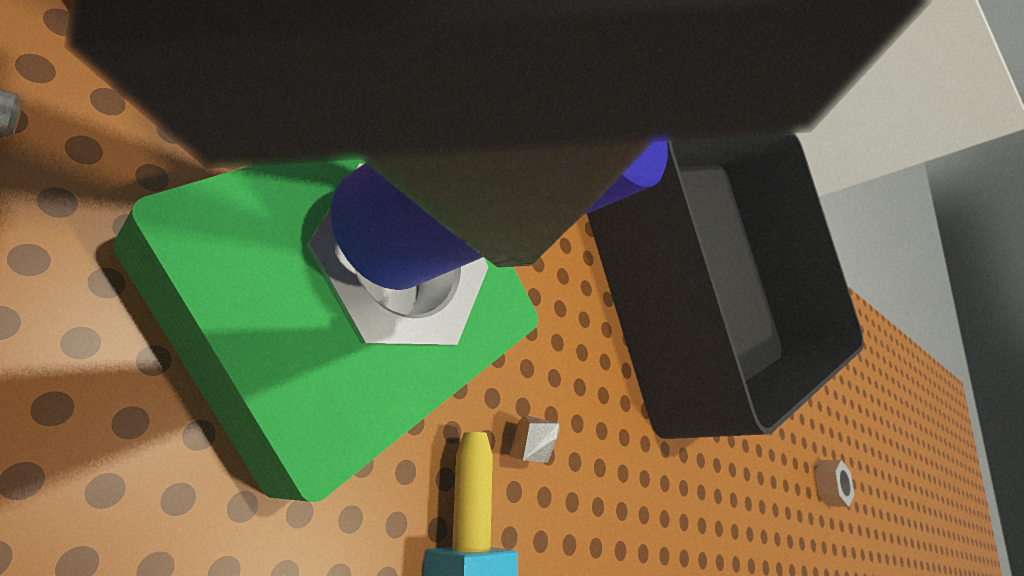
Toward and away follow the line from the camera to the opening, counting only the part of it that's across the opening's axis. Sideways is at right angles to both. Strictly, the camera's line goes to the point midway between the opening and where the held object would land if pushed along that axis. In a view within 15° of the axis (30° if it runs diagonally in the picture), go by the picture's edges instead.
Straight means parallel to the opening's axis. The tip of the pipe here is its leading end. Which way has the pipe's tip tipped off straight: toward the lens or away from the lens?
Toward the lens, by 7°.
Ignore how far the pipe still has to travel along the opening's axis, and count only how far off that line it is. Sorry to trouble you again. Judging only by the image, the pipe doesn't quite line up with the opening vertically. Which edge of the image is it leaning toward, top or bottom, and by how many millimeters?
Top, 10 mm
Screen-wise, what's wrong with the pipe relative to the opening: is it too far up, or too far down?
It's too far up on the screen.
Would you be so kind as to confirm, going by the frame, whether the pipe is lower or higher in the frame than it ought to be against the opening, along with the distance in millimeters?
Higher, 10 mm
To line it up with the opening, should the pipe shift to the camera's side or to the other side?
the other side
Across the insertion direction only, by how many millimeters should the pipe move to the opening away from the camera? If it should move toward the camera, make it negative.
+10 mm
